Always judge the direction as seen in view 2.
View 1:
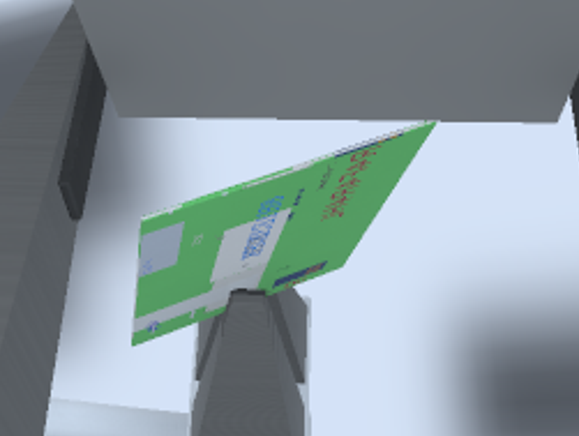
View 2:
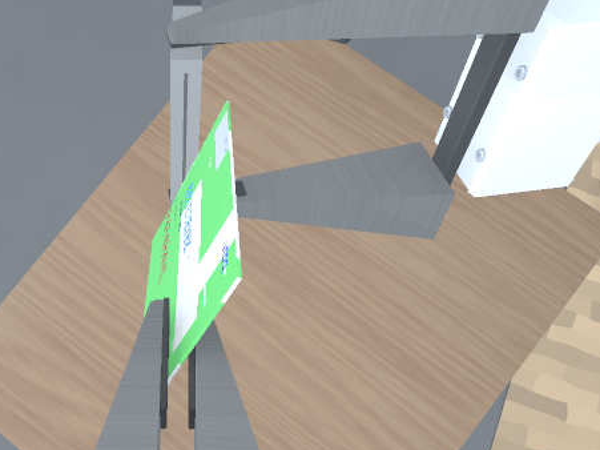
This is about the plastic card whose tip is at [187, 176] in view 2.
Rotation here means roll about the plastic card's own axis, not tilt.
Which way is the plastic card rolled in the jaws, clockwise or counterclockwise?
clockwise
